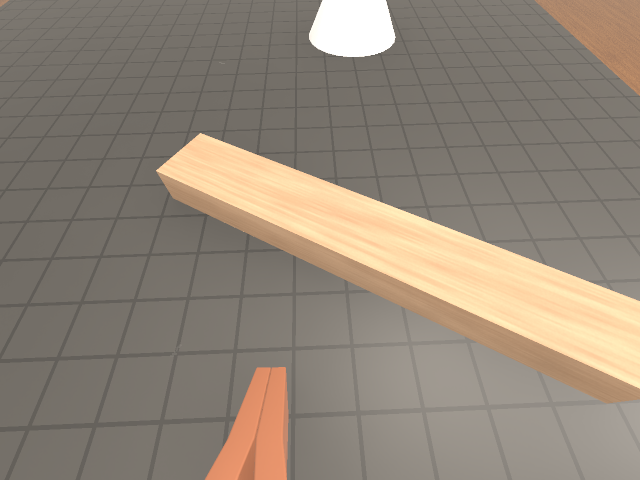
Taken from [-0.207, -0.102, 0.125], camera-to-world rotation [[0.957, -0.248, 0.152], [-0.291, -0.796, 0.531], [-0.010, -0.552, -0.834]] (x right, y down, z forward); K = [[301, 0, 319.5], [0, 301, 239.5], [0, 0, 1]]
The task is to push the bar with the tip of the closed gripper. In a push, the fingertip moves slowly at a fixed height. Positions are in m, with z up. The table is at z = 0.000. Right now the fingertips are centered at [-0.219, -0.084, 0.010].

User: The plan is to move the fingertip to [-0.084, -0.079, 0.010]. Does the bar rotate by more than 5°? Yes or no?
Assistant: Yes

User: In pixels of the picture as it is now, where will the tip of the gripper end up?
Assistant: [586, 276]

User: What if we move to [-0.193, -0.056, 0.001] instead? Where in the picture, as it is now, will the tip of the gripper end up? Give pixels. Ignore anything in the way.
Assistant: [322, 306]
